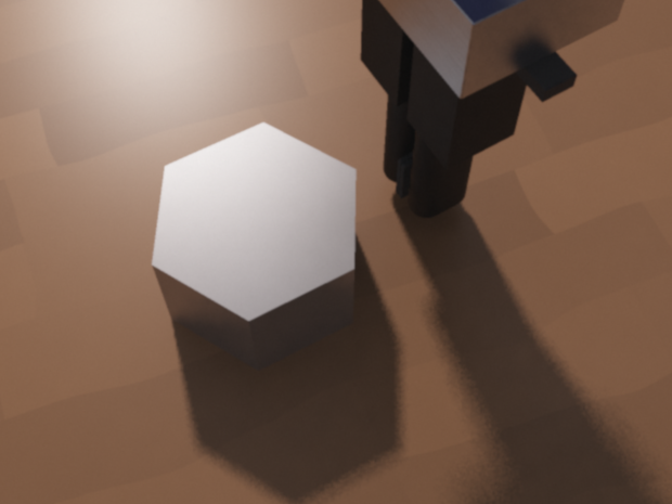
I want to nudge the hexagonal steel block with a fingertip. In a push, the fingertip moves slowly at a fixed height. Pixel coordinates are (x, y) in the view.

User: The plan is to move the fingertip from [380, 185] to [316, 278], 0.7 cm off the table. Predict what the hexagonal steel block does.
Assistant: It slides, and turns clockwise by about 30° (seen from above).

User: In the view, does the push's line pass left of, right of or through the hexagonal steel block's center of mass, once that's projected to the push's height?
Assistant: Right of it

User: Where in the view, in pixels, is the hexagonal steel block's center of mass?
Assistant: [261, 246]
